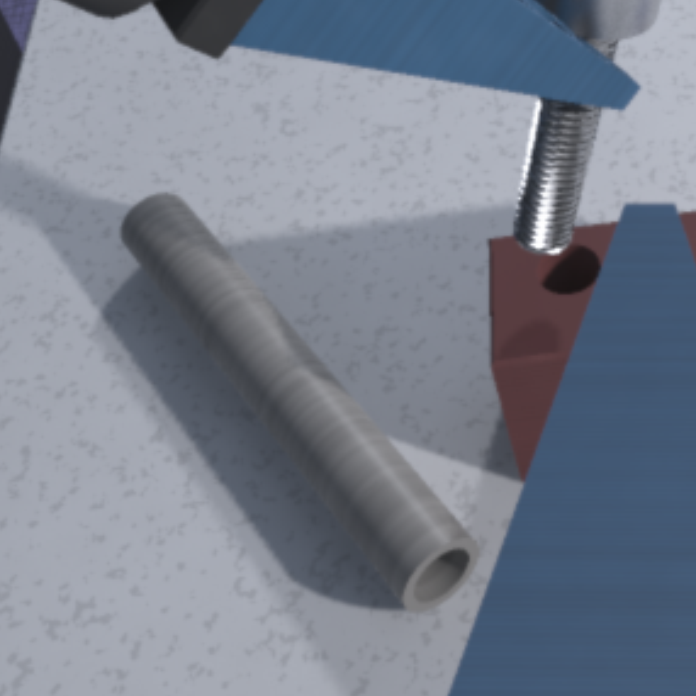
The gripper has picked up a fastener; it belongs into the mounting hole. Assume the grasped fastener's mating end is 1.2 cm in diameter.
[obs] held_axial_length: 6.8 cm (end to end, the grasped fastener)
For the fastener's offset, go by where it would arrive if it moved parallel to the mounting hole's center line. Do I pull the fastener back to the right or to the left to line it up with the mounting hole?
right
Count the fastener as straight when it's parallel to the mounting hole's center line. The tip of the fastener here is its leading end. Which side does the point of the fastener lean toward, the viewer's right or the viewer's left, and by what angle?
The viewer's left, 17°
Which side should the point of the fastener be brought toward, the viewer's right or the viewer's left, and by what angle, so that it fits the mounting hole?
The viewer's right, 17°
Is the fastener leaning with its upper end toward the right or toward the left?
Its upper end is leaning toward the right.
